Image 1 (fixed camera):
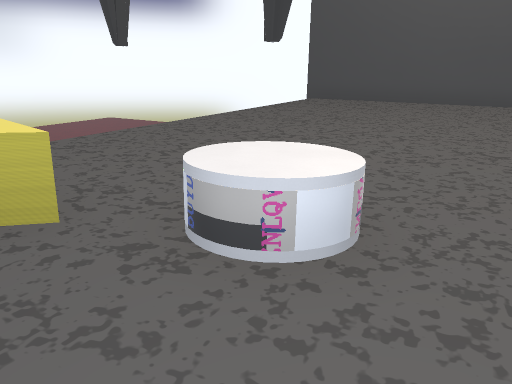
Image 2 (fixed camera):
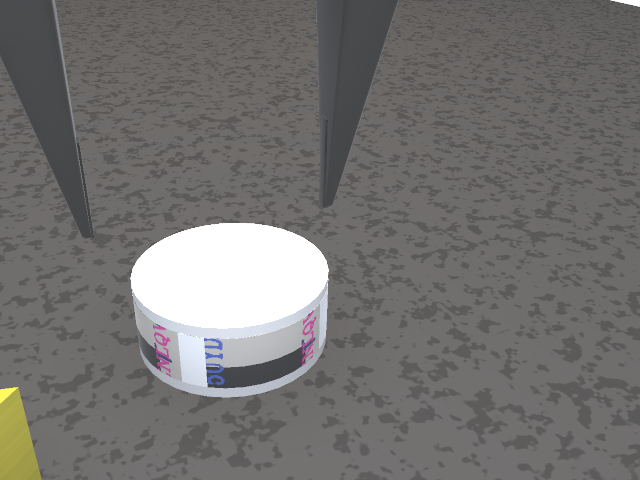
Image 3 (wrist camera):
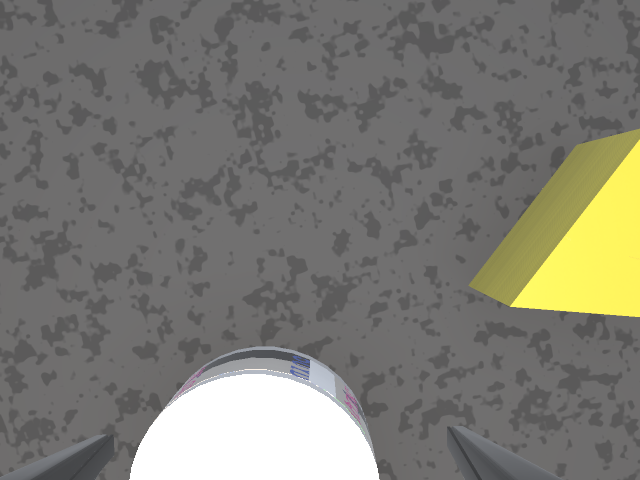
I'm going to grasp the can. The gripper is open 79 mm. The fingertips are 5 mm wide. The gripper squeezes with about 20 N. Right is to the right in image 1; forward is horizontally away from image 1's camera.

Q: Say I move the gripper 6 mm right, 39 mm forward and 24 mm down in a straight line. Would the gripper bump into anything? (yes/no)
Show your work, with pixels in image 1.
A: Path of the gripper's tip: (185, 44) to (212, 100)
Height above the table: 83 mm to 59 mm
Nothing is in the way.
Answer: no
